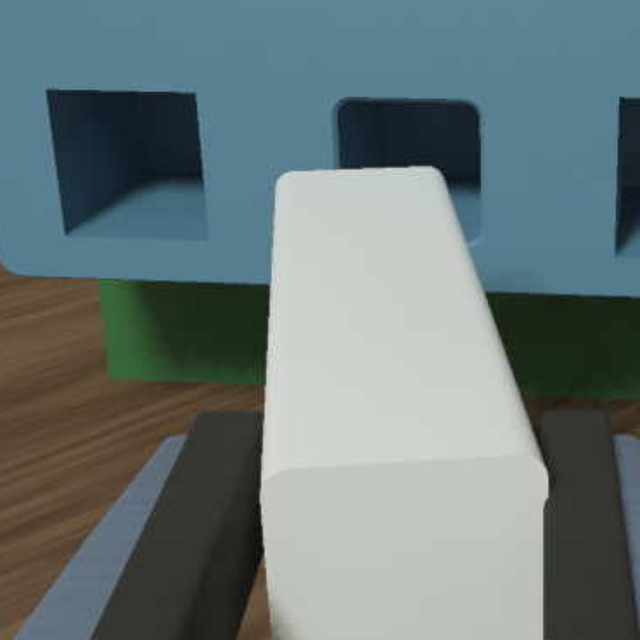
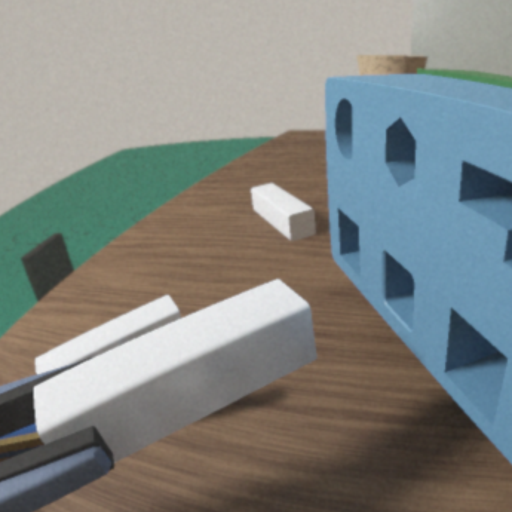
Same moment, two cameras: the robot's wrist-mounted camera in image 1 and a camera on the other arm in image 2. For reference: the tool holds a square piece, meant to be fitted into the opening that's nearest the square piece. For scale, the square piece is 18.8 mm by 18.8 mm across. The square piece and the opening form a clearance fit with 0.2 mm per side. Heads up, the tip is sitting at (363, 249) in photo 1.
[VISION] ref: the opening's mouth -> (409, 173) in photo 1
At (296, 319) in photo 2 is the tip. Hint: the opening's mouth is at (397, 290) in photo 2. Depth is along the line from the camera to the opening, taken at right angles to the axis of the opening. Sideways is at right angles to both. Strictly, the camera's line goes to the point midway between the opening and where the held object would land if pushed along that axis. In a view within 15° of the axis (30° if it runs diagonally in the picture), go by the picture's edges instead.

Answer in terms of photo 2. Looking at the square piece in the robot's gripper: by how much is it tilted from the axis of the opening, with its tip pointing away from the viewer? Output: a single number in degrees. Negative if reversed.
11

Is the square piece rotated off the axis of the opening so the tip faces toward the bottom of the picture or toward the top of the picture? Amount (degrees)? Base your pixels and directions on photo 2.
up, 7 deg

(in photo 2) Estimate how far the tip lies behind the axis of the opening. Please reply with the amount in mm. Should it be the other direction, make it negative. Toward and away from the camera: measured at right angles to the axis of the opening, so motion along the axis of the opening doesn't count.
0

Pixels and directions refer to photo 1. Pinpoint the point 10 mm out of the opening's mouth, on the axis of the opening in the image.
(396, 195)

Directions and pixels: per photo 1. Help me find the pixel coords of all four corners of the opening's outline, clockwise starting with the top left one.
(335, 101), (479, 104), (481, 244), (342, 239)

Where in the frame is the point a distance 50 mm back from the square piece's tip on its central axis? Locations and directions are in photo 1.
(389, 438)

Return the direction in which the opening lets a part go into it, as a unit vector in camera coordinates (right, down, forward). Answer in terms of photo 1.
[0.10, -0.40, 0.91]

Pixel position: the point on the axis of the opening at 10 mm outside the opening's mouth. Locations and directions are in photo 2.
(367, 299)

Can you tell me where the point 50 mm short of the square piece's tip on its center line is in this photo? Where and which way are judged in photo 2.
(130, 396)

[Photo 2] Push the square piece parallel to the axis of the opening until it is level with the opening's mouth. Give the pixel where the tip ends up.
(397, 291)

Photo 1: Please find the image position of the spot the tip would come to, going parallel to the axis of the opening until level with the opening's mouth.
(410, 173)

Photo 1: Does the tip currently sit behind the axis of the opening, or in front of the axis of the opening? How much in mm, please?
0 mm
